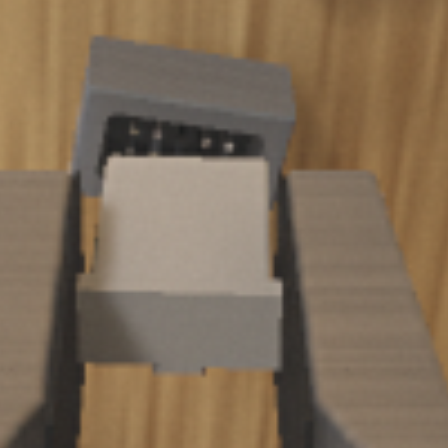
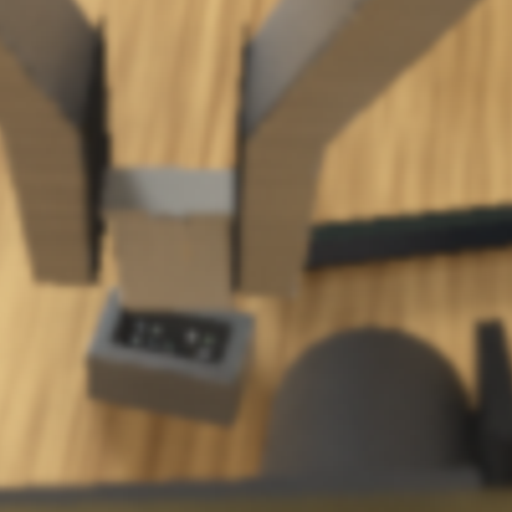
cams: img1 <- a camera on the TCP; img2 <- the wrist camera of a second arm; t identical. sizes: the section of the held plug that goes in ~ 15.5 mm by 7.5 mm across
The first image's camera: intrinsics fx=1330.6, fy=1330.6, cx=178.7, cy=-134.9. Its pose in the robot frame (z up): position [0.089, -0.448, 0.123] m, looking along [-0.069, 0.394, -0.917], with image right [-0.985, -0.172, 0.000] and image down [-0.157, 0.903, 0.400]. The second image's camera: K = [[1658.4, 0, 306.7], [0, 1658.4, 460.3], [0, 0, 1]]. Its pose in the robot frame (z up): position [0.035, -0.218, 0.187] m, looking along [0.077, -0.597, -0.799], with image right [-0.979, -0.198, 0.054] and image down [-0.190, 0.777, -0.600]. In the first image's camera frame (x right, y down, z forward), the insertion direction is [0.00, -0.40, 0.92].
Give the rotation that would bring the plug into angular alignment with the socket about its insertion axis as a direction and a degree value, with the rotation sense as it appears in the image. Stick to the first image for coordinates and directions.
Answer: clockwise 10 deg
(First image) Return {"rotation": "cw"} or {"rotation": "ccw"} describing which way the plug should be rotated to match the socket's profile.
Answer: {"rotation": "cw"}
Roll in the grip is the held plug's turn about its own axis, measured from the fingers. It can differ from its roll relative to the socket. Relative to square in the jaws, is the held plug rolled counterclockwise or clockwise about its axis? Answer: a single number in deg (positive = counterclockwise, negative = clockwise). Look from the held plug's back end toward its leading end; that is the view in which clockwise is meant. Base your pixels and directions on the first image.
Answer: 0
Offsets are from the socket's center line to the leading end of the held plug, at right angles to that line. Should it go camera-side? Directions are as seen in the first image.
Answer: No.
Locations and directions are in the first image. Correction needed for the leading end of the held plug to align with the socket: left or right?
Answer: Left
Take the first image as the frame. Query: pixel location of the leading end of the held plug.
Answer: [187, 187]
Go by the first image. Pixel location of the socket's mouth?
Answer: [179, 158]
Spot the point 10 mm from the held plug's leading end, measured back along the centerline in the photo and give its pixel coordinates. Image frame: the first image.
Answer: [183, 256]
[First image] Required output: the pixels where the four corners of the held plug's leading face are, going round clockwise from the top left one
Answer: [107, 153], [268, 157], [266, 221], [108, 216]
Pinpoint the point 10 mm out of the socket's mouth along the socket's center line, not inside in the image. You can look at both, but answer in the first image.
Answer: [180, 221]
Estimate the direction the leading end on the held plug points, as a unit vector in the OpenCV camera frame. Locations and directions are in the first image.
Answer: [0.04, -0.40, 0.92]
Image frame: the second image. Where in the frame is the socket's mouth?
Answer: [172, 333]
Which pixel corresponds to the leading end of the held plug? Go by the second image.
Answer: [177, 290]
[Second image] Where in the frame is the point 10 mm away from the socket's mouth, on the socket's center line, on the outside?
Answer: [171, 284]
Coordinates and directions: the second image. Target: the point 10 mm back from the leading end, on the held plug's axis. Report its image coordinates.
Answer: [173, 239]
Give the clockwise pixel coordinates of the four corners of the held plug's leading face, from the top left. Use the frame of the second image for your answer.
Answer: [124, 269], [235, 272], [232, 312], [119, 309]
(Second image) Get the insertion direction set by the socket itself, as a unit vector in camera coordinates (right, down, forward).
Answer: [-0.05, 0.60, 0.80]
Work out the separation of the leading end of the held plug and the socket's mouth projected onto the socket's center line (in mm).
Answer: 7.0
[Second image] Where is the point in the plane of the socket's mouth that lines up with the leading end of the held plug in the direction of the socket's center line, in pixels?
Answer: [178, 324]
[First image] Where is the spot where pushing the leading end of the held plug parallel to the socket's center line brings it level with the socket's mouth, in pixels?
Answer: [187, 144]
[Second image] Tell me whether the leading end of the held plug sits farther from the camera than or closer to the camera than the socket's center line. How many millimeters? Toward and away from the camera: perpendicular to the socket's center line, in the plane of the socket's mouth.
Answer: 1.6 mm farther
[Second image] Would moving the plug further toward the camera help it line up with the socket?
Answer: Yes
